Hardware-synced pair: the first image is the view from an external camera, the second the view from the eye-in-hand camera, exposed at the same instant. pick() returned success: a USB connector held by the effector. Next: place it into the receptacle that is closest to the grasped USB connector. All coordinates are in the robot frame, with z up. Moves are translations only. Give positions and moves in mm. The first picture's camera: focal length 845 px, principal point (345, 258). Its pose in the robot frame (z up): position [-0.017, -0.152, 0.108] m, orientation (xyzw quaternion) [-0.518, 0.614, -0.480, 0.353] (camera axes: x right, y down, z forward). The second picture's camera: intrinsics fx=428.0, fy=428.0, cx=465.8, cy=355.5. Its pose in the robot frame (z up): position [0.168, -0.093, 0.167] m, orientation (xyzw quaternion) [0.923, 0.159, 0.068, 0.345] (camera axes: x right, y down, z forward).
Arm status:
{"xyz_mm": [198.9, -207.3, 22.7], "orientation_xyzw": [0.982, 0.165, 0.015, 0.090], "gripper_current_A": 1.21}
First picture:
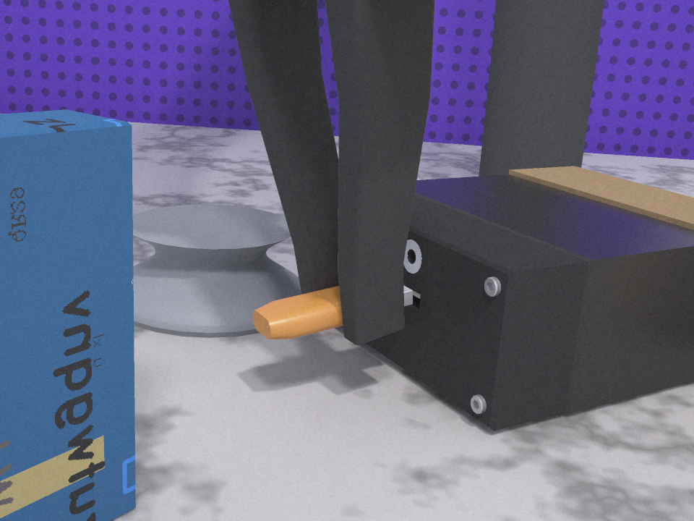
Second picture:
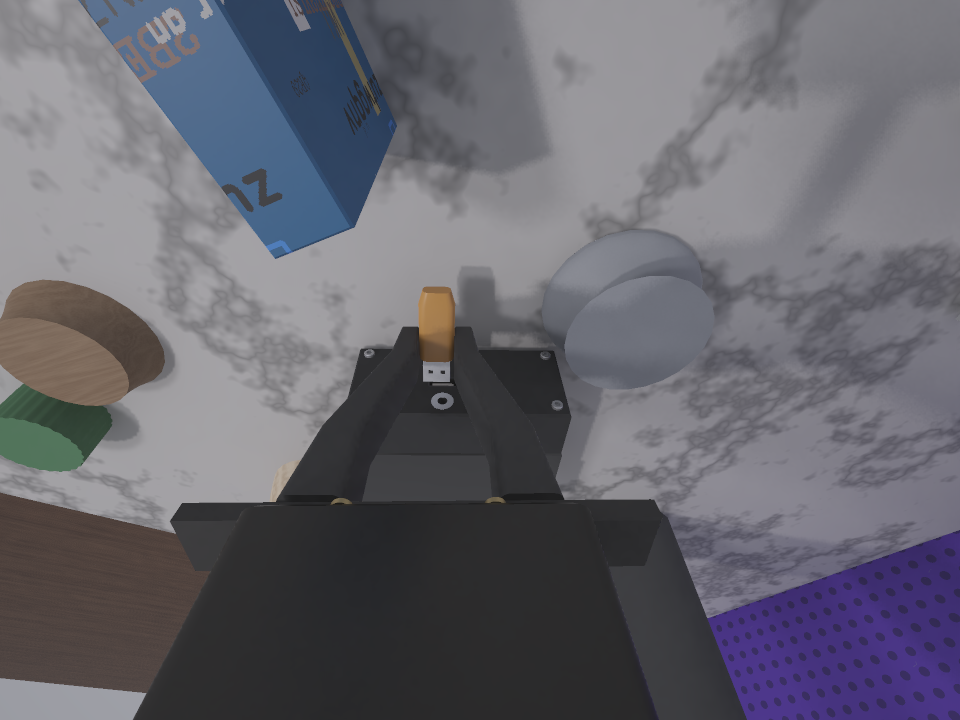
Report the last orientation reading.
[0.982, 0.165, 0.015, 0.090]

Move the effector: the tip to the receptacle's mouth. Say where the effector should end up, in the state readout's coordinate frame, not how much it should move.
[202.9, -210.8, 20.0]
